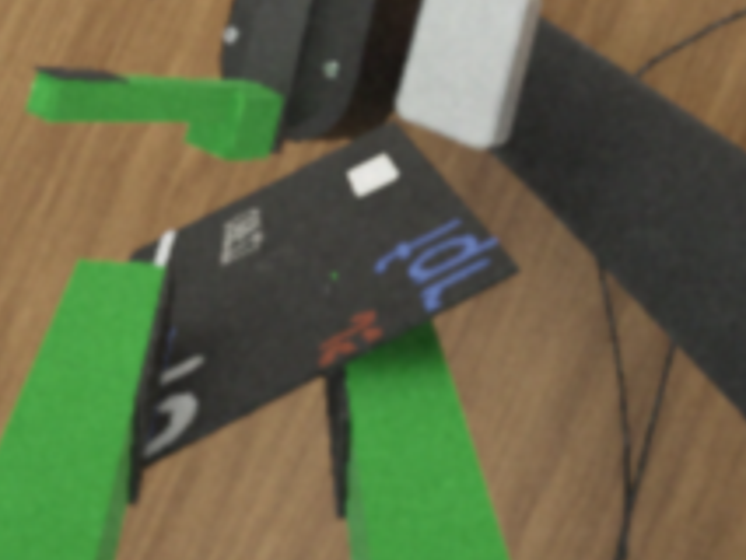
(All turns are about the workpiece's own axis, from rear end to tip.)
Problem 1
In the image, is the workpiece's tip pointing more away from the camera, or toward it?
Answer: Away
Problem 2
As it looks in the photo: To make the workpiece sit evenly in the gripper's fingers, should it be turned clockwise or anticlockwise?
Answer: Clockwise
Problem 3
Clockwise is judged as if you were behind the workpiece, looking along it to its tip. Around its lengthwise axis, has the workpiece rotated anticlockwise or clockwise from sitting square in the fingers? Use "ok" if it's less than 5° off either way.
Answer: Anticlockwise
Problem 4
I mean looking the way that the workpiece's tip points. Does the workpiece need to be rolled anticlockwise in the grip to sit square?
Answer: No
